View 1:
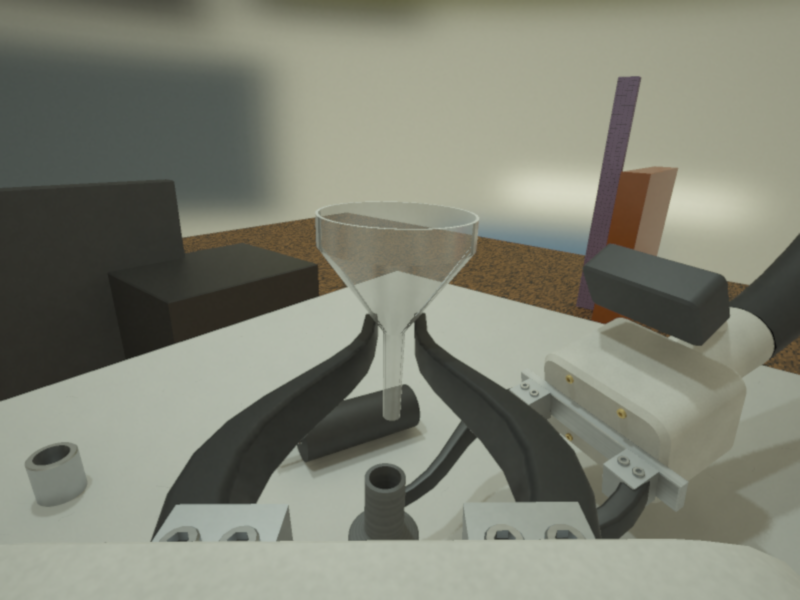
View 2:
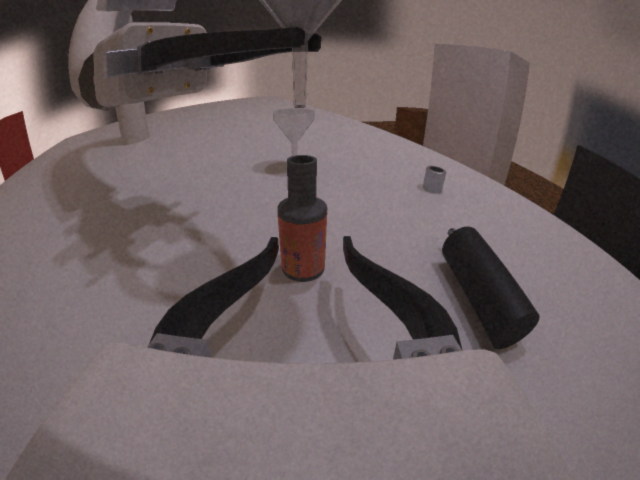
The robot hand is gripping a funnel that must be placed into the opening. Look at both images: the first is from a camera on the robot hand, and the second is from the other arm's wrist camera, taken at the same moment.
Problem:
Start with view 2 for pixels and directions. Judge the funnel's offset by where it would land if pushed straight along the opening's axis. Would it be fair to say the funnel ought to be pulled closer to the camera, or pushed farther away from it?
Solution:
pushed
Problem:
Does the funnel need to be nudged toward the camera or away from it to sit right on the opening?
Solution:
Away from it
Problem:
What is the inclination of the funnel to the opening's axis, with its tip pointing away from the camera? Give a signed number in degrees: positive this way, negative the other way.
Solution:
0
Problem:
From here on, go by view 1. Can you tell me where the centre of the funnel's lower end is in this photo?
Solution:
(391, 415)
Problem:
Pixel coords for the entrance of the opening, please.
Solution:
(385, 477)
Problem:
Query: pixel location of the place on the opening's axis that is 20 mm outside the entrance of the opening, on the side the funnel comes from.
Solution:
(386, 436)
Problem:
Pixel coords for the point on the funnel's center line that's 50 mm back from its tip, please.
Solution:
(395, 290)
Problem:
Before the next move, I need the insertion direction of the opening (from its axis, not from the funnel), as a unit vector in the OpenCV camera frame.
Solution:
[-0.04, 0.93, 0.36]
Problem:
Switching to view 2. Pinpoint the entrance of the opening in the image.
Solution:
(301, 159)
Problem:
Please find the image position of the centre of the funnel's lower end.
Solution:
(299, 107)
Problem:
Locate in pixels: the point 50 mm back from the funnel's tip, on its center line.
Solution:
(300, 12)
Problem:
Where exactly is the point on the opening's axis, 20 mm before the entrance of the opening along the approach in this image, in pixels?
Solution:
(301, 124)
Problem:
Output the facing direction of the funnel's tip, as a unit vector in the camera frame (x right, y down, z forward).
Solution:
[-0.02, 0.83, 0.56]
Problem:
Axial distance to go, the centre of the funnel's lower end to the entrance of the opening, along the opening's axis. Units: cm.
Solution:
2.94 cm
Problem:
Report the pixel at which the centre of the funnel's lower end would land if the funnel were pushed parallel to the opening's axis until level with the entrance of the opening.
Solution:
(300, 160)
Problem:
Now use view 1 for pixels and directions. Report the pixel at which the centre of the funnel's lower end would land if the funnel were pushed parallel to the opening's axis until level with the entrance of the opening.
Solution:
(389, 477)
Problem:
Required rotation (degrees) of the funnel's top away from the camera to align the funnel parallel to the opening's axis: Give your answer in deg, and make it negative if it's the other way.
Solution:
0
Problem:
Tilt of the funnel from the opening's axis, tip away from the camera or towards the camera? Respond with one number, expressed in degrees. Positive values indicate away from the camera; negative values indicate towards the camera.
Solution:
0
